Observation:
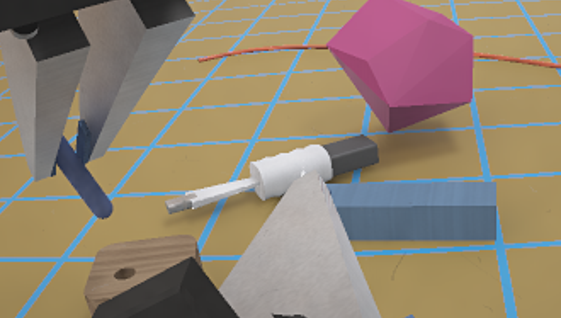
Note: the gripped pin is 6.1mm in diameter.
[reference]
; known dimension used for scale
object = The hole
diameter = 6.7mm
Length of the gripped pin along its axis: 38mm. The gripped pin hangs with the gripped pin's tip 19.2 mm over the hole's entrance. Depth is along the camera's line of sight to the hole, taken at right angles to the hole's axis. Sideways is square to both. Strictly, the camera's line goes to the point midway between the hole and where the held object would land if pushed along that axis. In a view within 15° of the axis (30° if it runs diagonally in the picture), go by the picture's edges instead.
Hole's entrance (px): (125,273)
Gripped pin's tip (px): (108,215)
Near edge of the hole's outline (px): (126,279)
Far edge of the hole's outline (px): (123,268)
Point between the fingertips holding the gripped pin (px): (65,163)
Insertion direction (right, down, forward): [0.09, 0.91, 0.40]
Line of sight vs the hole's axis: 61°
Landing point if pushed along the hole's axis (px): (124,273)
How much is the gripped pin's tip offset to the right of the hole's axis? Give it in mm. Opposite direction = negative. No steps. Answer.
-0.3
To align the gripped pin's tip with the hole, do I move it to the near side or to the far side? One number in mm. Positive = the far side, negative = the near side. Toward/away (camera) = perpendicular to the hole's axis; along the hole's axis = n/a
-0.1
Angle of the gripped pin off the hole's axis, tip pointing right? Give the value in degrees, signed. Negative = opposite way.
20
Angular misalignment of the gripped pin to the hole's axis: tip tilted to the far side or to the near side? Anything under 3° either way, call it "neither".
Far side
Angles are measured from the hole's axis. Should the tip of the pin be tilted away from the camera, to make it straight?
No
